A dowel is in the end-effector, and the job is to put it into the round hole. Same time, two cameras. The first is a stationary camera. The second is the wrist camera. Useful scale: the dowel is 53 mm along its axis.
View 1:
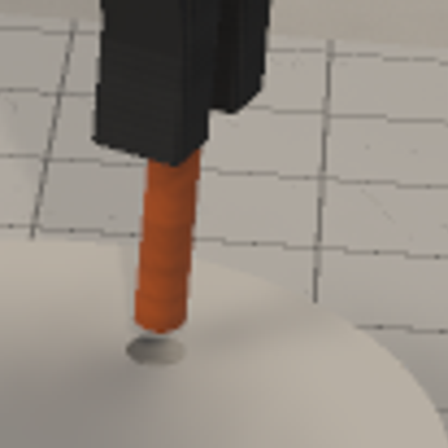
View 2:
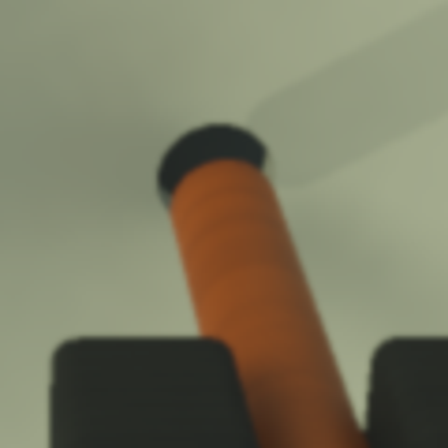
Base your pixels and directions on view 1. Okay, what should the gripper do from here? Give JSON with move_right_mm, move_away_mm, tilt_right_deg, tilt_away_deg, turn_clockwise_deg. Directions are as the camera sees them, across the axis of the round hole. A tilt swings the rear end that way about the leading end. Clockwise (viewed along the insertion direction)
{"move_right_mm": -0.1, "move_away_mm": 0.1, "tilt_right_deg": 0, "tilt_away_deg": 0, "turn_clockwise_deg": 0}
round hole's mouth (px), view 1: (156, 350)
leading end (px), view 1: (159, 322)
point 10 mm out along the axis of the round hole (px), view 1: (162, 286)
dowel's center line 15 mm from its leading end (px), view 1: (168, 224)
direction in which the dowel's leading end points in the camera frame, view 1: [-0.12, 0.95, 0.28]
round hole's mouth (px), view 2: (215, 178)
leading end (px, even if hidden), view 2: (223, 206)
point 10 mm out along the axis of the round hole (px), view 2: (234, 239)
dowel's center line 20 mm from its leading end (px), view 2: (264, 343)
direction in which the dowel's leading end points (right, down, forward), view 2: [0.00, -0.46, 0.89]
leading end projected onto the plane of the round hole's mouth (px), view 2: (215, 180)
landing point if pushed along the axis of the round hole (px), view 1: (156, 350)
